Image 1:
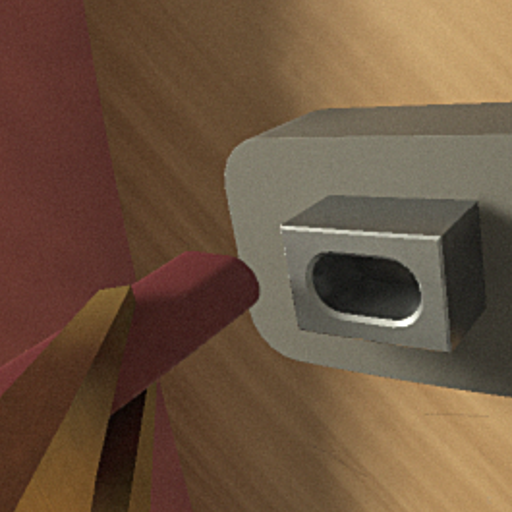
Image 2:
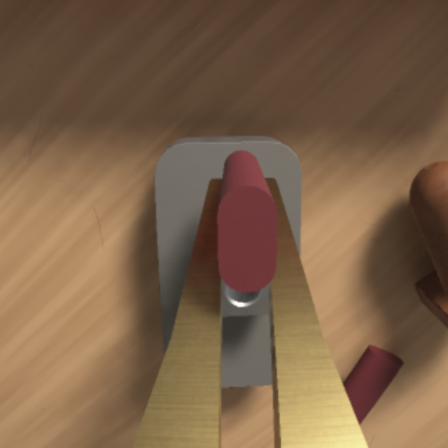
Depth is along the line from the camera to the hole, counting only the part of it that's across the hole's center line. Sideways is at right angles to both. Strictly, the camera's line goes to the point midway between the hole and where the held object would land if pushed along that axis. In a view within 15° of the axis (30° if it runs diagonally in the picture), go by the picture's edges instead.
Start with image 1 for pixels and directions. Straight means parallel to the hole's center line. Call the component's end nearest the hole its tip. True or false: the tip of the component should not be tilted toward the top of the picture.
True

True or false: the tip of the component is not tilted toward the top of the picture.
False

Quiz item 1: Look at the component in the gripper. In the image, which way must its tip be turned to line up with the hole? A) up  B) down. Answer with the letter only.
B

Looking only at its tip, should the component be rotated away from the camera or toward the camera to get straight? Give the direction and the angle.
Away from the camera, 2°

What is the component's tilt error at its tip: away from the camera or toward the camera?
The tip is off by 2° toward the camera.

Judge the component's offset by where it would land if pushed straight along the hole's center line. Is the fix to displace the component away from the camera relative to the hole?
No

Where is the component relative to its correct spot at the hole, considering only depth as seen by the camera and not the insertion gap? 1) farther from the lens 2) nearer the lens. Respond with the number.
1

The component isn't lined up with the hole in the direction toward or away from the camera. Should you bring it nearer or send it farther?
Nearer

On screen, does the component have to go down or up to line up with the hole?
Down
